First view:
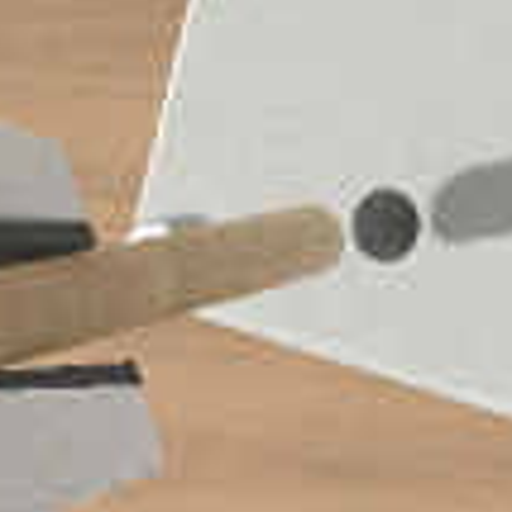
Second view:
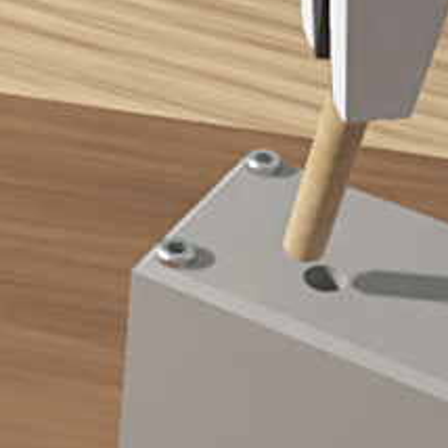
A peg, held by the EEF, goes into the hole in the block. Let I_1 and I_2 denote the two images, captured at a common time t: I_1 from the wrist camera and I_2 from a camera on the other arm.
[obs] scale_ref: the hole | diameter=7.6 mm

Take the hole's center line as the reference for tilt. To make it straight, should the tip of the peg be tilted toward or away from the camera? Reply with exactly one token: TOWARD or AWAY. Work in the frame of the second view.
TOWARD
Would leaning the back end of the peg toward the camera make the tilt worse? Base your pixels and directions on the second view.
Yes
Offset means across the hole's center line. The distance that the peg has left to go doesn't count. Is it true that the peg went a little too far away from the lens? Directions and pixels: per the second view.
No
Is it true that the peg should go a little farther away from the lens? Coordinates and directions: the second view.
Yes
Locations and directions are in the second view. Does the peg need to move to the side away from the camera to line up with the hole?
Yes
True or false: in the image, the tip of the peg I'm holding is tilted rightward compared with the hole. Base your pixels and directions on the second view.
False
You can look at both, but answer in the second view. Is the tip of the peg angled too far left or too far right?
Too far left
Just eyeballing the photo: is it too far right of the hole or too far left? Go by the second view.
It's too far left.
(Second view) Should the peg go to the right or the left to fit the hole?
It should go to the right.
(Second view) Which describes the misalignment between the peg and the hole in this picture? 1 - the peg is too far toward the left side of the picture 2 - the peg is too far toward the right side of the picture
1
